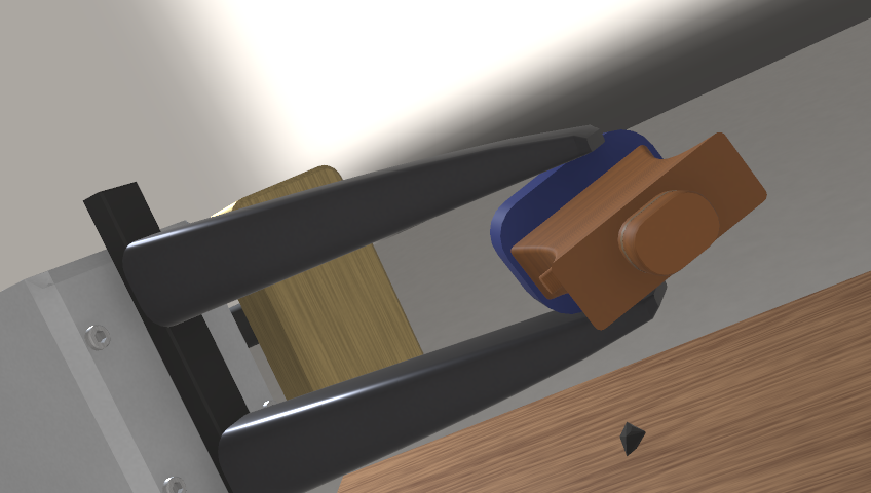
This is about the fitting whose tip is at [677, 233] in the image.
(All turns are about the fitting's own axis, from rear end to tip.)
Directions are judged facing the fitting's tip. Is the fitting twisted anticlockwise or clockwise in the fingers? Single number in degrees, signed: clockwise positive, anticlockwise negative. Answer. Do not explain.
-14
